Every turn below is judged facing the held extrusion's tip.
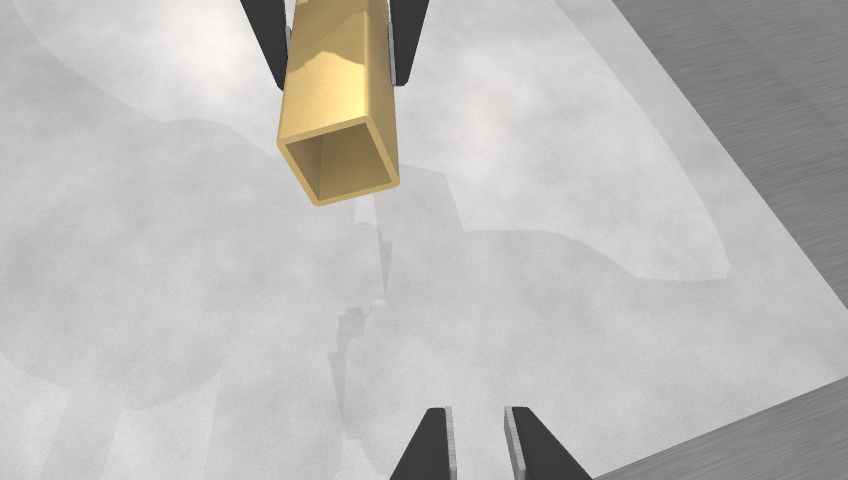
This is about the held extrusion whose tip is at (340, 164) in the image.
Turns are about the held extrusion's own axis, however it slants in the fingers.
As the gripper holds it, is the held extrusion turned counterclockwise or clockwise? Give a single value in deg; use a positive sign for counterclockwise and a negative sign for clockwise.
17.4

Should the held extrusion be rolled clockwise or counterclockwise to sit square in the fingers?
clockwise
